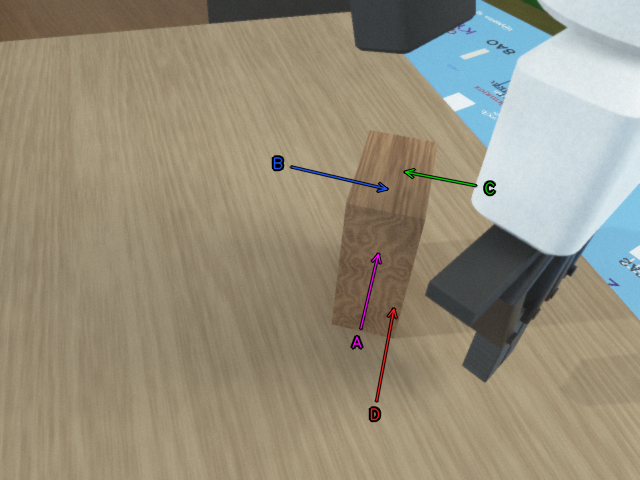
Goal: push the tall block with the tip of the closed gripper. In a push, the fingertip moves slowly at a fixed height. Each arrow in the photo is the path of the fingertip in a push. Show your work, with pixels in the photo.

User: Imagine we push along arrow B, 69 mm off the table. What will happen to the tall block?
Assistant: Center of mass: [382, 237]
Path: [291, 166] to [386, 189]
The push is 69 mm up, and the edge of the base is 15 mm past the center of mass.
Tipping takes table friction over about 0.2, and most tables have more.
Answer: It starts to tip over.
